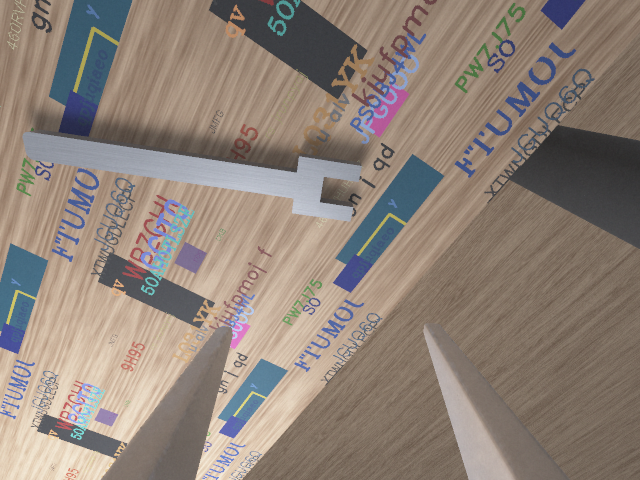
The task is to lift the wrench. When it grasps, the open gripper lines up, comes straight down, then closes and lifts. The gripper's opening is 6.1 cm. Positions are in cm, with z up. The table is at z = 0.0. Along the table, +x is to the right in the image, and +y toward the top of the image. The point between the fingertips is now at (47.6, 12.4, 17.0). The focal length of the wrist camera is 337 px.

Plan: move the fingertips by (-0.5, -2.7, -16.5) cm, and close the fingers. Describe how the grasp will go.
A finger catches its edge, and pushes it aside.
